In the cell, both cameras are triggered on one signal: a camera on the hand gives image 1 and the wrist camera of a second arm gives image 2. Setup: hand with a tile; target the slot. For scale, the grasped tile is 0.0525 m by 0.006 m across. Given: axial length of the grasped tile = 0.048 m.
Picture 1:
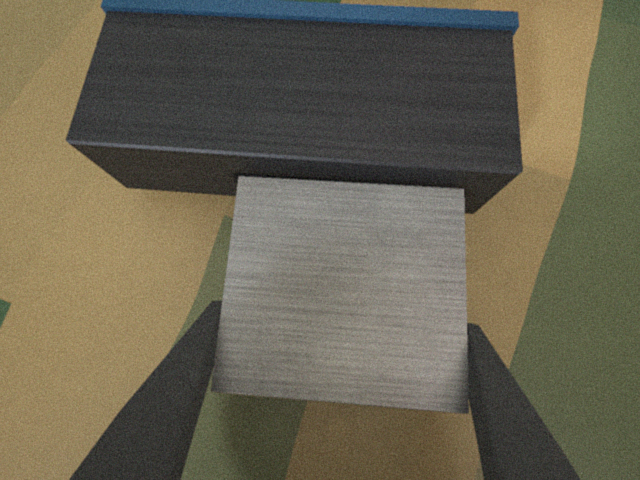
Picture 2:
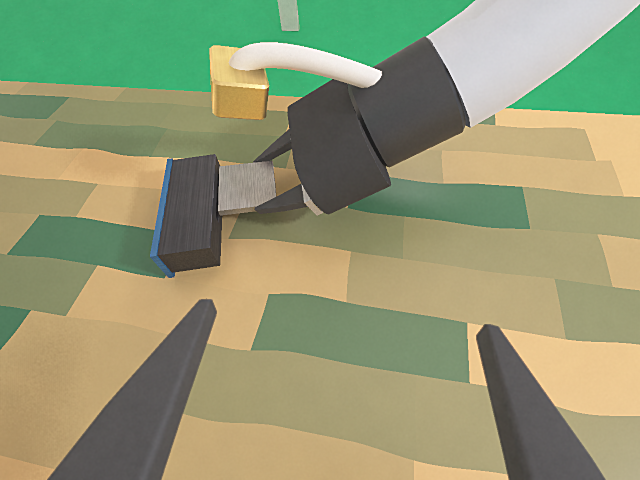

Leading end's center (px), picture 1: (348, 186)
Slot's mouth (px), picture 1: (339, 186)
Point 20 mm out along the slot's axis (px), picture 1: (333, 262)
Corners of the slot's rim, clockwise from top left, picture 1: (233, 173), (449, 188), (440, 199), (239, 185)
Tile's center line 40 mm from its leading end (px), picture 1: (339, 360)
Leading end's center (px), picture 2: (219, 190)
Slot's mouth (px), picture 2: (218, 196)
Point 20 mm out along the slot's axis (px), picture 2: (241, 192)
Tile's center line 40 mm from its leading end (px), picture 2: (265, 184)
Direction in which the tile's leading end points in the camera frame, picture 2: [-0.99, 0.13, -0.08]
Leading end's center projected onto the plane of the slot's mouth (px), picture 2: (217, 190)
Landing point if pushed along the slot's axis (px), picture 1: (349, 179)
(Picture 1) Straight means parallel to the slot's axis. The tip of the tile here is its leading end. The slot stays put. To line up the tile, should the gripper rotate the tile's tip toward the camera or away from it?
Rotate the tip 3° away from the camera.
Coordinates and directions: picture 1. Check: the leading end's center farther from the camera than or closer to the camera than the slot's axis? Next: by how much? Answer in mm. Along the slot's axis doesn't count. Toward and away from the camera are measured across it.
Closer, 5 mm
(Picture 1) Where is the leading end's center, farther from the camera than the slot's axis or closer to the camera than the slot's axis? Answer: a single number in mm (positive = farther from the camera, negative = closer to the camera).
-5
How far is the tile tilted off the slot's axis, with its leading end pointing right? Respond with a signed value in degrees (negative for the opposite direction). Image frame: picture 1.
-1
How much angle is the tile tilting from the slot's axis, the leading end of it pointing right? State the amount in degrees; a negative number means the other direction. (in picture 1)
-1
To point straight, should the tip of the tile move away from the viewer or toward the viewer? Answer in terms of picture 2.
away
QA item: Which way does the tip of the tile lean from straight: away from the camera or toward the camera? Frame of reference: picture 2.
The tip leans 3° toward the camera.
